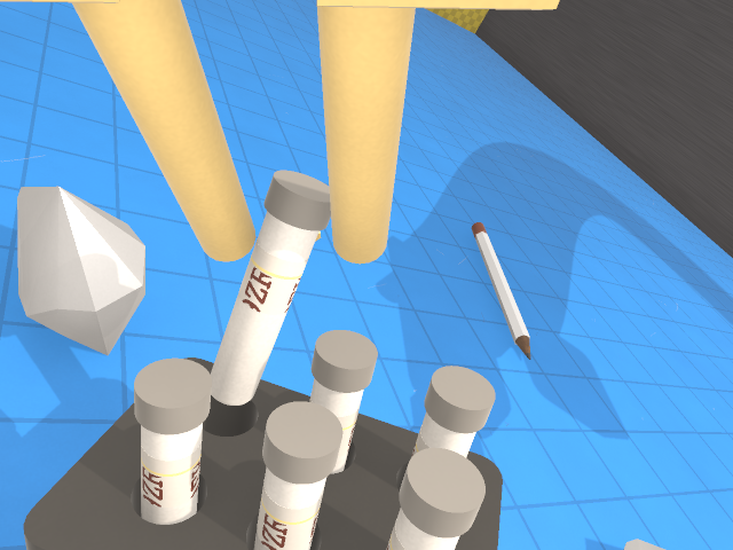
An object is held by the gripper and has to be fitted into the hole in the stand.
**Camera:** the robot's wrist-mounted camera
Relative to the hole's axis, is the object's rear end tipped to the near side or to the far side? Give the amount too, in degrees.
Far side, 2.0°
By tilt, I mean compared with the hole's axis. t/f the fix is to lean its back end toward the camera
true
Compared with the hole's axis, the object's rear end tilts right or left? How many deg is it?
Right, 11.6°
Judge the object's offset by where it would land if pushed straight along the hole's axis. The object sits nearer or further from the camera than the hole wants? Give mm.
Nearer, 1.2 mm.
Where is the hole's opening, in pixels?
(227, 413)
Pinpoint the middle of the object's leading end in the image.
(230, 390)
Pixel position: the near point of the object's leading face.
(228, 405)
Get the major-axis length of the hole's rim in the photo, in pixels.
63 px
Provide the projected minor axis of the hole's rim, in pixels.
44 px
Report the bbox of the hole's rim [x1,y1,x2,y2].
[195, 392, 258, 436]
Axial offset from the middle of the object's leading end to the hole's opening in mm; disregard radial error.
8.2 mm
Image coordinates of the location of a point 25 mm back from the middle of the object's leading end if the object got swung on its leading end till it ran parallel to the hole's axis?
(239, 297)
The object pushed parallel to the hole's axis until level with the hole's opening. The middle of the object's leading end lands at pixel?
(227, 417)
